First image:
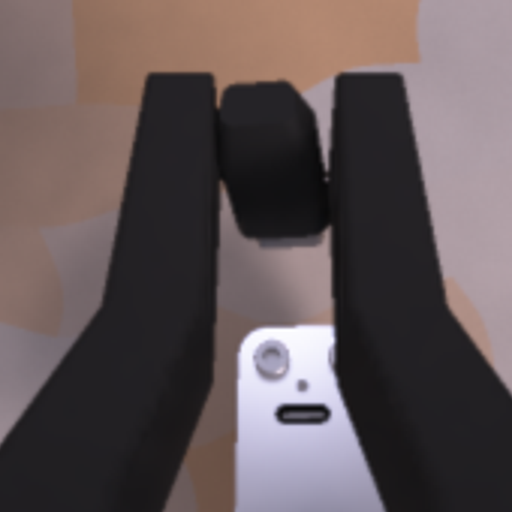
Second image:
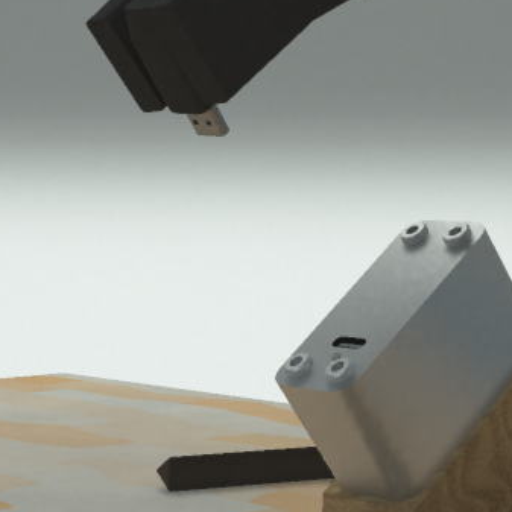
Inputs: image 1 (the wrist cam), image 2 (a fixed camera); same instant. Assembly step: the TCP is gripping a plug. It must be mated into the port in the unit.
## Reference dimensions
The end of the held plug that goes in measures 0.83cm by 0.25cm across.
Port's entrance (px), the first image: [302, 413]
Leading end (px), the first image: [291, 239]
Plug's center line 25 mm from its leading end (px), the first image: [263, 128]
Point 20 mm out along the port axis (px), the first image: [298, 367]
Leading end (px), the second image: [213, 132]
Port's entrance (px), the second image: [349, 342]
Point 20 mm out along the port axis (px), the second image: [305, 268]
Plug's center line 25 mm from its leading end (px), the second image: [155, 22]
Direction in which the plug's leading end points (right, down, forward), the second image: [0.45, 0.72, 0.53]
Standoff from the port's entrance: 55.5 mm
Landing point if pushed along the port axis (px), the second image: [341, 350]
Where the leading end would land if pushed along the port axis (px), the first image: [304, 398]
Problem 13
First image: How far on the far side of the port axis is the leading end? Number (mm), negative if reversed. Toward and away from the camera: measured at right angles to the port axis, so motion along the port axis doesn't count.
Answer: +2.3
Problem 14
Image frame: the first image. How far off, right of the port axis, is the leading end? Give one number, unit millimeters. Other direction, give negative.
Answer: +0.5
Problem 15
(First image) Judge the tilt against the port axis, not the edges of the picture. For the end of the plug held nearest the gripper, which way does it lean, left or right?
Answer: left
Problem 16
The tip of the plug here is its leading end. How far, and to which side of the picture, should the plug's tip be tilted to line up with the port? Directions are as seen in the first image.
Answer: 4° to the left
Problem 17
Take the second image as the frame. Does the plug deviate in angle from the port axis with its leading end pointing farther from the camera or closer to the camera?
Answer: Farther
